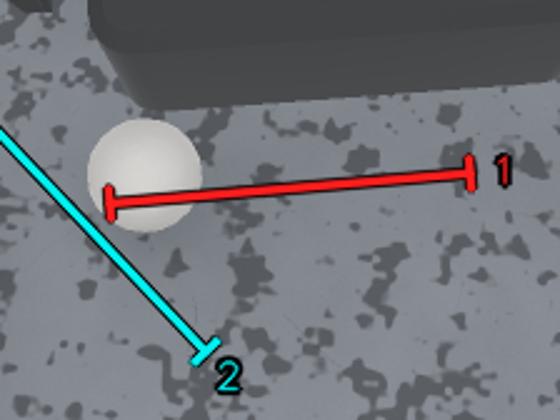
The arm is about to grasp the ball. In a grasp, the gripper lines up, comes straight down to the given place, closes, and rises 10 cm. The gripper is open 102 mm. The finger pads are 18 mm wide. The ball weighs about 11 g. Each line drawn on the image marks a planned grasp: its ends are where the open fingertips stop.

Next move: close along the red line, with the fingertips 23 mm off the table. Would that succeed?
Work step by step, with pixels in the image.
Open fingertips: (109, 203) and (470, 173)
Way in: a finger hits the ball at (103, 167).
Answer: No
